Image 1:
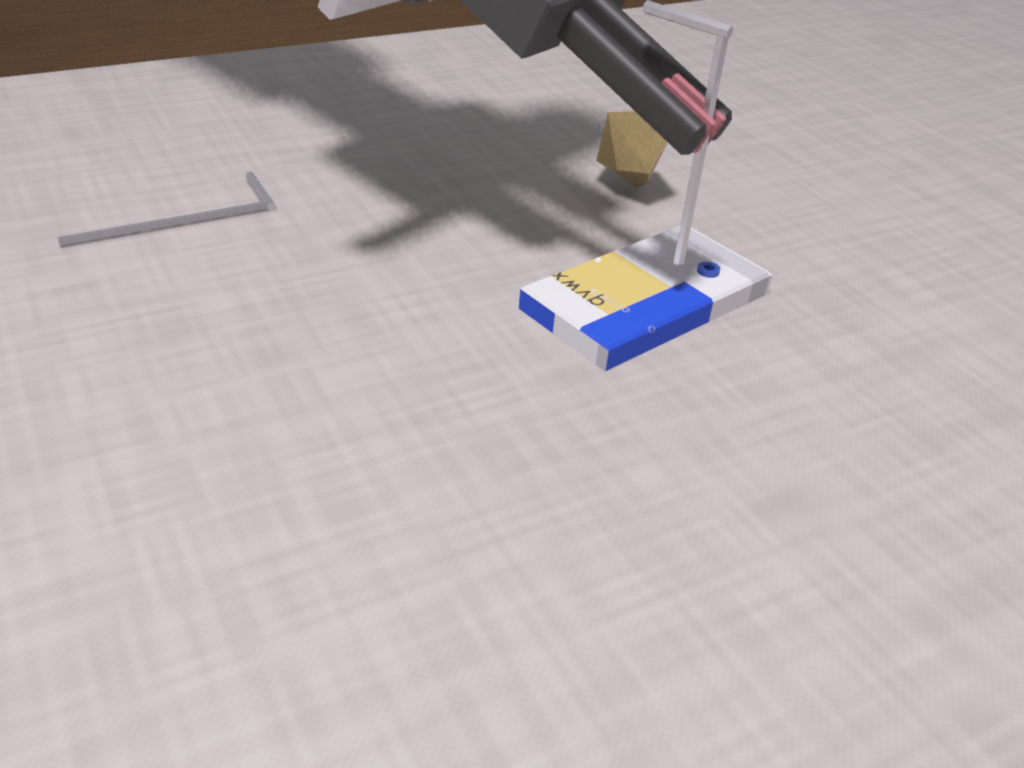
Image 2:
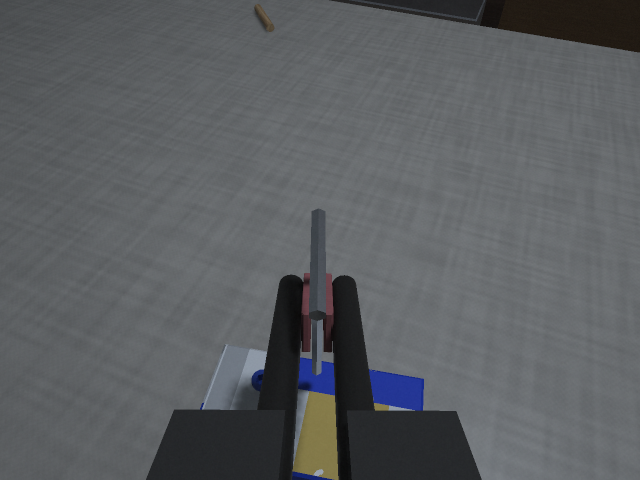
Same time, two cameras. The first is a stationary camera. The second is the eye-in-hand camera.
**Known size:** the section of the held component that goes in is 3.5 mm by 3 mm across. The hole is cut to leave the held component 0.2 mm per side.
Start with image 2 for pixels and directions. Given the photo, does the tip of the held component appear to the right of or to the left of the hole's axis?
right
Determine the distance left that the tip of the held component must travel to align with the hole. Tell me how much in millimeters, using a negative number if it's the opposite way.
18
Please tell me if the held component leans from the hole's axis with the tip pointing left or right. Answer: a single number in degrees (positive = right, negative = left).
0
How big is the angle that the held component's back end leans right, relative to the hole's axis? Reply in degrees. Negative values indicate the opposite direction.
0
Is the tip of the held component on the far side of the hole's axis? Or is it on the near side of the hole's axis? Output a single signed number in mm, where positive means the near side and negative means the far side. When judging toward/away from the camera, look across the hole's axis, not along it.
4
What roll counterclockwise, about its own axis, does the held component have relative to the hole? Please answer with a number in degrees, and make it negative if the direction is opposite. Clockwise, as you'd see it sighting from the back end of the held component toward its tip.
10
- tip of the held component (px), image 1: (678, 262)
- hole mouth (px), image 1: (709, 267)
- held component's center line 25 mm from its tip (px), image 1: (693, 186)
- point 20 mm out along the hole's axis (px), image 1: (721, 210)
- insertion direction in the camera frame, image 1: [-0.07, 0.79, 0.61]
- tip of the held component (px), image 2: (316, 370)
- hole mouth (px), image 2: (261, 379)
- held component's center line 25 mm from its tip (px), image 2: (317, 330)
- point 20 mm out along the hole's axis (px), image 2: (256, 349)
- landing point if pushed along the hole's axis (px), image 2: (316, 383)
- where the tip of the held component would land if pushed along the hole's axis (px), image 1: (673, 287)
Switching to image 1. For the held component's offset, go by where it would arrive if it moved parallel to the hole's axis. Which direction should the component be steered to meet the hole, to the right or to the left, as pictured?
It should be steered to the right.
